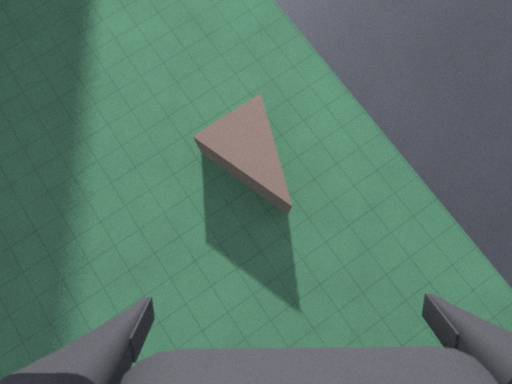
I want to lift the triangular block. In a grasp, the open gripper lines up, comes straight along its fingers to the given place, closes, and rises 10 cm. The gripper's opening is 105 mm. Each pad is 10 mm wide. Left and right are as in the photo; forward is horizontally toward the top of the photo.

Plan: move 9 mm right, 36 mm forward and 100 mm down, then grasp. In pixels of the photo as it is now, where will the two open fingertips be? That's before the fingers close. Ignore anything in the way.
[212, 237] and [365, 235]

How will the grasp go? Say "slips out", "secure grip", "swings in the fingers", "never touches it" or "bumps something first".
never touches it
